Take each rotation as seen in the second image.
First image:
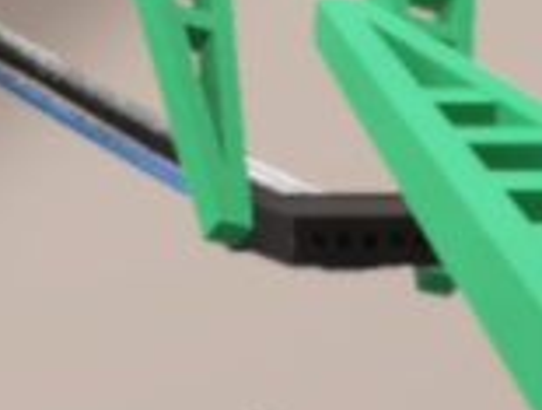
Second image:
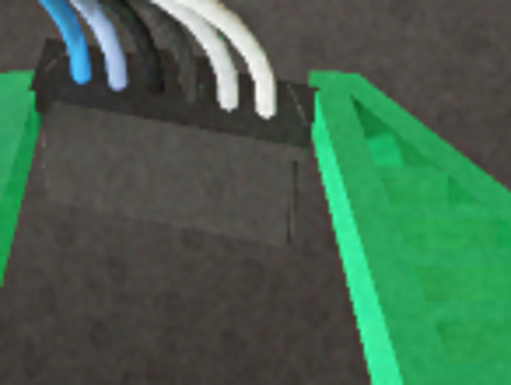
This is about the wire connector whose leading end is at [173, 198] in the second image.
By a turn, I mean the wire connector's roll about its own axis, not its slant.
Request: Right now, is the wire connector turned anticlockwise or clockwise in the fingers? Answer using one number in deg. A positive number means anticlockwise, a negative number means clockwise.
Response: -13
